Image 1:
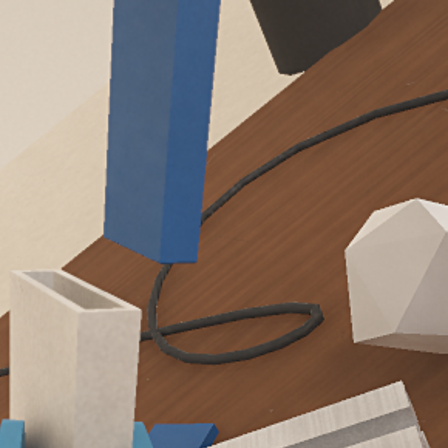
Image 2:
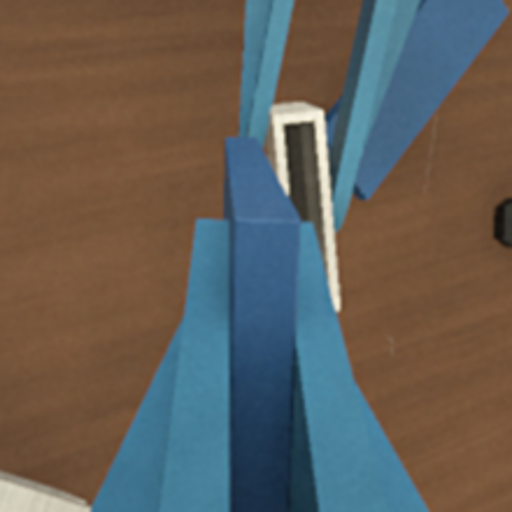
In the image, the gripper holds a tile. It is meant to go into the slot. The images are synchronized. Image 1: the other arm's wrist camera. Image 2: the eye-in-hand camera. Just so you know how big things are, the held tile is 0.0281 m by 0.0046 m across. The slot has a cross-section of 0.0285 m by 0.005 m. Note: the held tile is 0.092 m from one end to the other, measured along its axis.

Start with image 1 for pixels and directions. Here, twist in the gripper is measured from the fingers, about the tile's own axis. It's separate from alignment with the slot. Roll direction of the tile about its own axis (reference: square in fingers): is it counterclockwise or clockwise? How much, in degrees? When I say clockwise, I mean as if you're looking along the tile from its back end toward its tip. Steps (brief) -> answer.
Across its tip, its midline runs from (127, 249) to (160, 248)
Square in the fingers, that would run from (127, 249) to (160, 248)
So it's rolled about 0°
Final answer: 0°
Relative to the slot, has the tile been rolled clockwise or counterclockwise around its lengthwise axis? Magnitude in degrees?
7° clockwise
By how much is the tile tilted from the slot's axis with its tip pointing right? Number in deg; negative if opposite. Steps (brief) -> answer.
Tip at (144, 249)
20 mm back along its center line: (154, 80)
If it were straight, that would be at (155, 80)
The difference has a component of 0.8 px left
At about 8.22 px/mm, that's 0.8 / 8.22 = 0.1 mm
Its back end leans asin(0.1 / 20) = 0° that way
Final answer: 0
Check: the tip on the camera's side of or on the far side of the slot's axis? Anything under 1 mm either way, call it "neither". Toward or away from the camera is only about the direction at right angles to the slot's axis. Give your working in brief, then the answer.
Tip at (144, 249), slot at (67, 287)
Gap along the axis ≈ 4.6 mm
Pushed straight in, it lands at (141, 283)
Its miss has a component of 5.9 px away from the camera
Scale that way ≈ 1.26 px/mm
Offset = 5.9 / 1.26 = 4.7 mm
Final answer: far side
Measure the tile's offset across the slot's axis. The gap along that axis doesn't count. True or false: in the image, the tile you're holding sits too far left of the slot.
False
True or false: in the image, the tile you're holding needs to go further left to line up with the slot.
True
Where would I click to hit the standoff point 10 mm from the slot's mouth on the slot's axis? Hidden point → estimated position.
(69, 207)
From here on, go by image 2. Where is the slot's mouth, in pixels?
(307, 214)
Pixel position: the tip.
(237, 230)
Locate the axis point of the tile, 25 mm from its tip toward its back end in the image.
(241, 258)
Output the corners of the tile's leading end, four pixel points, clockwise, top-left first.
(225, 136), (255, 137), (249, 322), (219, 321)
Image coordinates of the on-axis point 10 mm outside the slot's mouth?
(312, 223)
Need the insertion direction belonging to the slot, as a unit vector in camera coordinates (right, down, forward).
[0.01, -0.14, 0.99]
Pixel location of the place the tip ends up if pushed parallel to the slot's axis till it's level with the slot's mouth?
(237, 226)
